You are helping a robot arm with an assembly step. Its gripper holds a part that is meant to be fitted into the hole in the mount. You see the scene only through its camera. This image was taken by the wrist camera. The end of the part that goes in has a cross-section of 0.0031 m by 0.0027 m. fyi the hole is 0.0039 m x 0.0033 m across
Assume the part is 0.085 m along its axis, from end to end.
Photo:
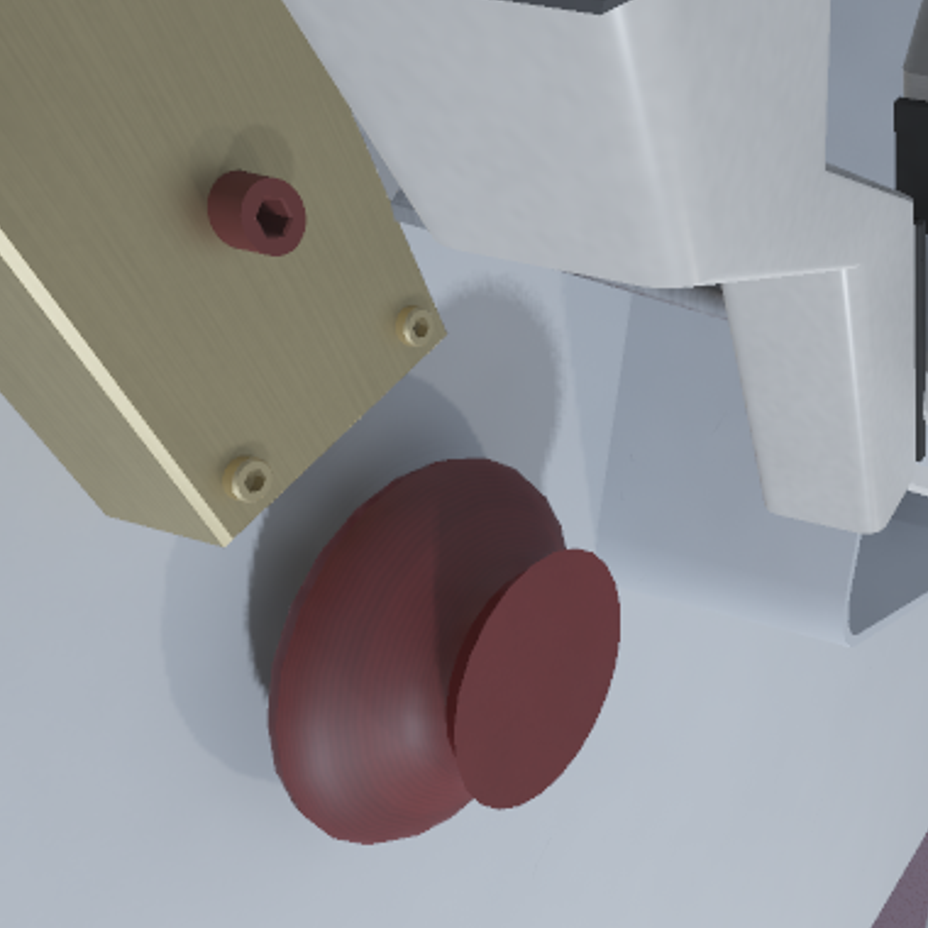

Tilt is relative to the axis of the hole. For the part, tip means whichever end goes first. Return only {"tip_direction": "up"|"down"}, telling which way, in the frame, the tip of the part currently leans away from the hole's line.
{"tip_direction": "up"}

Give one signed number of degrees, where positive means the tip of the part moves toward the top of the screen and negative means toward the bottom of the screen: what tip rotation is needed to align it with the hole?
-4

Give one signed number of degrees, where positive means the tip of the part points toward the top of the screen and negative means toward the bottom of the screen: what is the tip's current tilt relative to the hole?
4

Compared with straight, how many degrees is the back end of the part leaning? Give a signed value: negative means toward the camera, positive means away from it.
+3°

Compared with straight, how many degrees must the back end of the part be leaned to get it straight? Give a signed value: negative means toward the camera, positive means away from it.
-3°

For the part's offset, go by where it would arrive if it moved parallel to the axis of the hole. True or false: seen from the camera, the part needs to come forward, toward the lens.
False

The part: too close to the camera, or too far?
Too close

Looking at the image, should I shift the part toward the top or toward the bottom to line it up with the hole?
Shift it toward the bottom of the image.

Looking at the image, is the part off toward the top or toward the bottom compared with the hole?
It's off toward the top of the image.
